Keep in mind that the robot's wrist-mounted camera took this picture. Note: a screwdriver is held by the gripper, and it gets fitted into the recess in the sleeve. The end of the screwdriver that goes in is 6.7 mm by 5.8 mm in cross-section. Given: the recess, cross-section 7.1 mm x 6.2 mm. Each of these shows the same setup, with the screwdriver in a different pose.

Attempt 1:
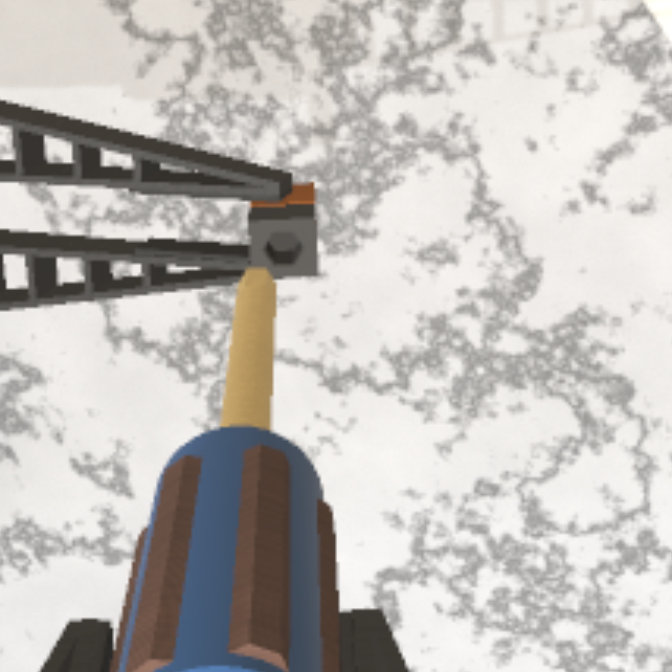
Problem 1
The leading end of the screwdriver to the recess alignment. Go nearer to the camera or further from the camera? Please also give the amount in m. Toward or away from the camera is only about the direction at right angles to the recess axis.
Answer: further, 0.0017 m
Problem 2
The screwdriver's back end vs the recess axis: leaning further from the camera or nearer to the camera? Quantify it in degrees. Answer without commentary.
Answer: nearer, 2°
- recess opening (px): (283, 248)
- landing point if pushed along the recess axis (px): (260, 239)

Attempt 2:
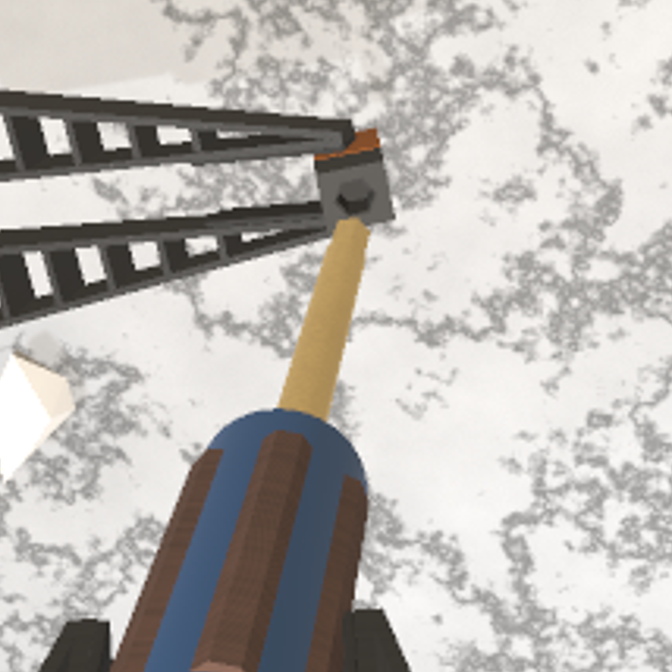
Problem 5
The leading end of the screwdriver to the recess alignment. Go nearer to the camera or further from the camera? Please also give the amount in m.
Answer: nearer, 0.0002 m
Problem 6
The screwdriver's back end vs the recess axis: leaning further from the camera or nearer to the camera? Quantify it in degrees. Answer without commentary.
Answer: 0°
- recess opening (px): (355, 197)
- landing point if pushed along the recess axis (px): (347, 199)

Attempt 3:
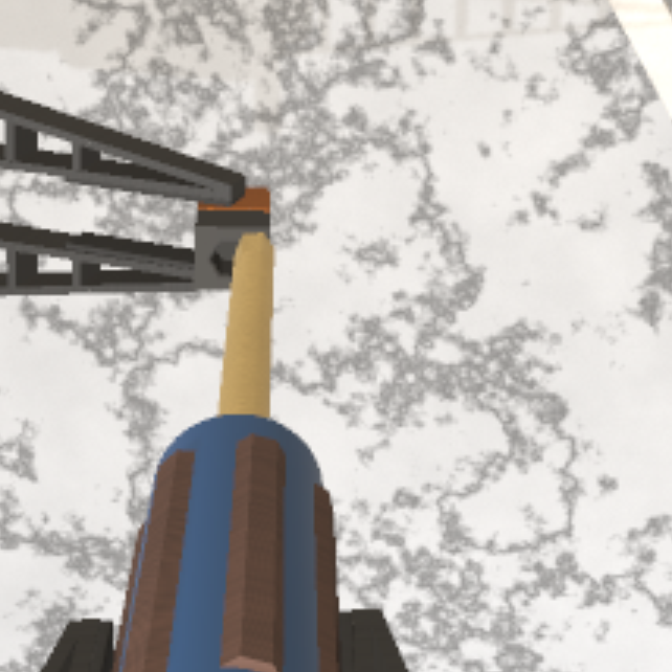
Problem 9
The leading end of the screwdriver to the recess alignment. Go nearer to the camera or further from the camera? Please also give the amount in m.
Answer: further, 0.0021 m
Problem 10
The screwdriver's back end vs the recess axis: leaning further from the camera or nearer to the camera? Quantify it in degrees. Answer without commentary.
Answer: 0°
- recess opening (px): (231, 259)
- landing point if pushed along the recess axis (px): (254, 248)

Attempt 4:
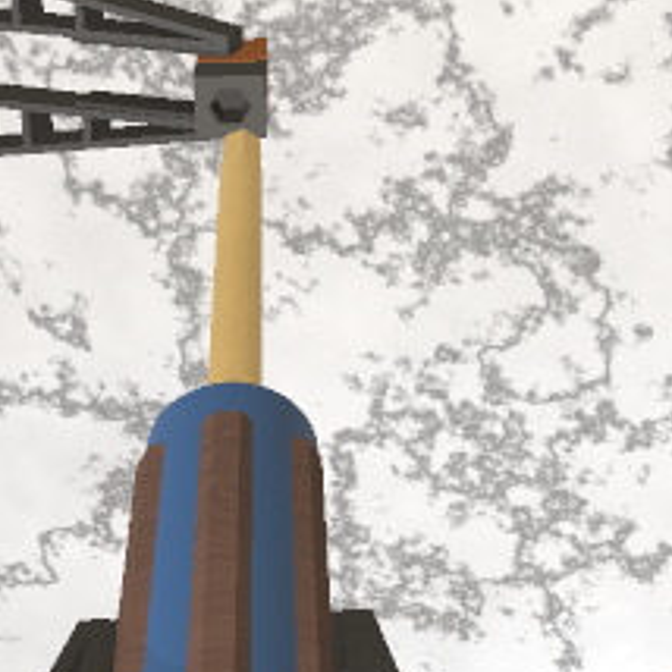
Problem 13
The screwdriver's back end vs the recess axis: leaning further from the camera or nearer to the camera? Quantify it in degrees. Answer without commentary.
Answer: further, 5°
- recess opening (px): (230, 107)
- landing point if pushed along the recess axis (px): (244, 108)

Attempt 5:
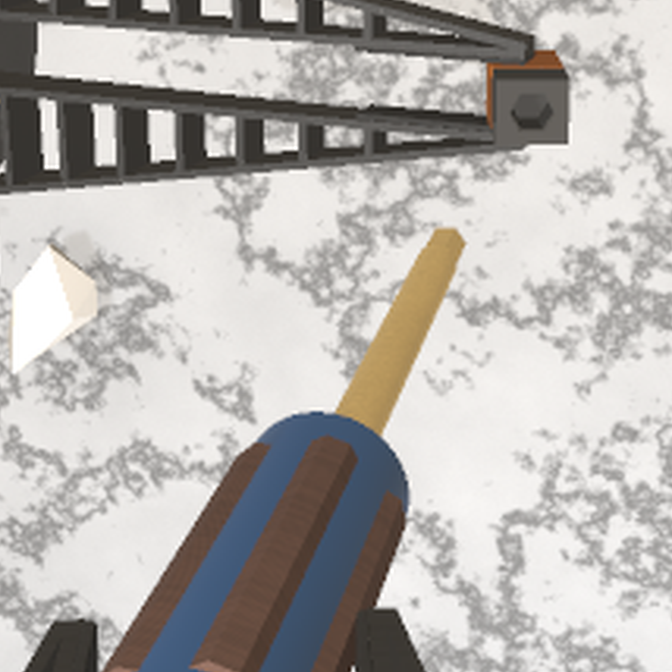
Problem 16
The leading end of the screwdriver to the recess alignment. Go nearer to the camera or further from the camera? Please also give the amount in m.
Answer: nearer, 0.0157 m
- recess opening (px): (532, 112)
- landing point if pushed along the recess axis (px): (444, 222)

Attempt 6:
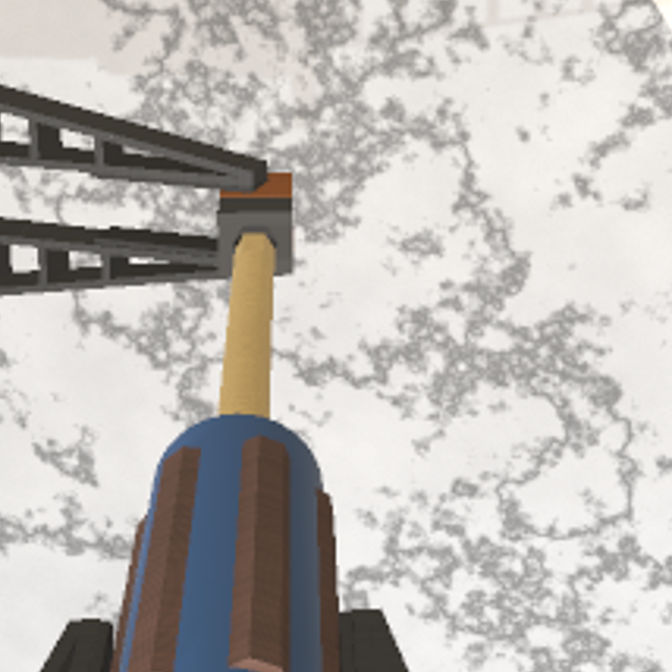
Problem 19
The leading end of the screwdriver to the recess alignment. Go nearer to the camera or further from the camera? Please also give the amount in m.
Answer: 0.0000 m
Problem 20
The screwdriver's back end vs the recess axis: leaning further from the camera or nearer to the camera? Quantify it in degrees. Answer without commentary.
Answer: 0°
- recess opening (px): (255, 244)
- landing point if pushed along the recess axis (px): (255, 244)

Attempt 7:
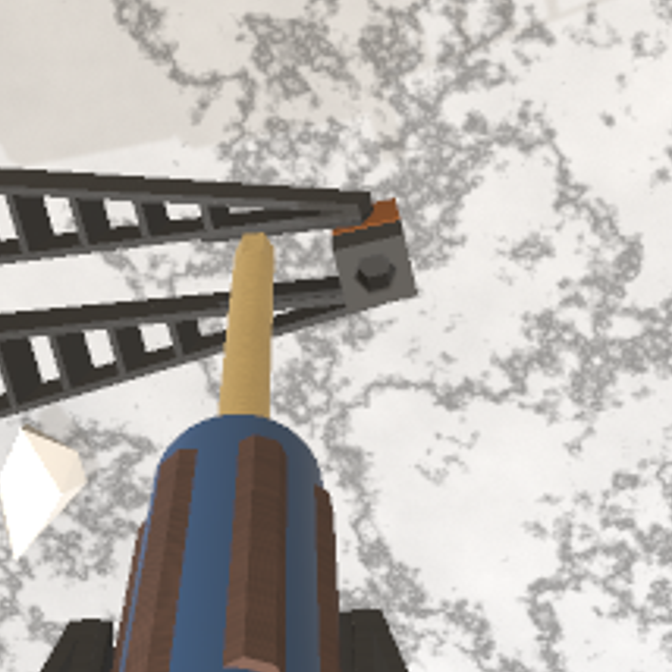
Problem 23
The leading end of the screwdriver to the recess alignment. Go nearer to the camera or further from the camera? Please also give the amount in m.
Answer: further, 0.0064 m
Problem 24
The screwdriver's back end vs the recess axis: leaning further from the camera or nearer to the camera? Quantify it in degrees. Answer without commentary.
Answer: further, 2°
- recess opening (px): (375, 273)
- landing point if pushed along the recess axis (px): (255, 245)

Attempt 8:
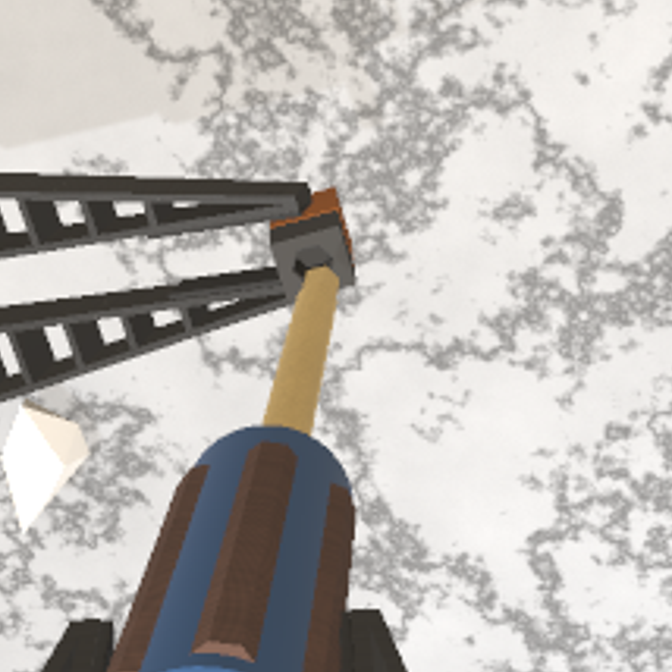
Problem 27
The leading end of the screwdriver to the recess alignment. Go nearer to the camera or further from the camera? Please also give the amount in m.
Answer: 0.0000 m
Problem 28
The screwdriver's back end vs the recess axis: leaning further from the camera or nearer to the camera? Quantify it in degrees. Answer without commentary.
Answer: nearer, 3°
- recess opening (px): (313, 264)
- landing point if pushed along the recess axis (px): (320, 264)
